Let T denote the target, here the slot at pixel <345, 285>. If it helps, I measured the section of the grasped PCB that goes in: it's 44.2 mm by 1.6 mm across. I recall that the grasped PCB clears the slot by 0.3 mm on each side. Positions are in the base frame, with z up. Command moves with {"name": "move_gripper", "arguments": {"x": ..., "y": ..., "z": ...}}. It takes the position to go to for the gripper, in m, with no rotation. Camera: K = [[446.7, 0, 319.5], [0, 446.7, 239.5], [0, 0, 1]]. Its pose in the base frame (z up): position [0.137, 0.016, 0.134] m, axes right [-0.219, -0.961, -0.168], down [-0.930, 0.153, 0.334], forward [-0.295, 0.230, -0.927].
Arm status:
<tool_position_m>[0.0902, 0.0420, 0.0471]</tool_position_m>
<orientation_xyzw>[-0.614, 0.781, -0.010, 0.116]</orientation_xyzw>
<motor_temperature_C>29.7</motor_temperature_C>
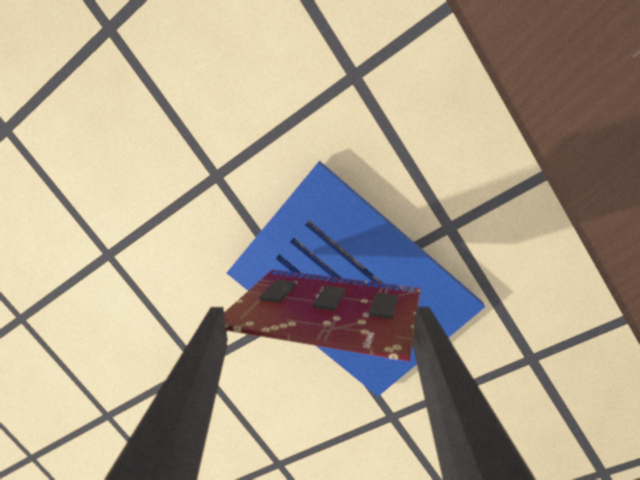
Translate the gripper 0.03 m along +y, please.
{"name": "move_gripper", "arguments": {"x": 0.0902, "y": 0.0720, "z": 0.0471}}

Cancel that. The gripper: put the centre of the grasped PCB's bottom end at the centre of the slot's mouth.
{"name": "move_gripper", "arguments": {"x": 0.0843, "y": 0.0437, "z": 0.0372}}
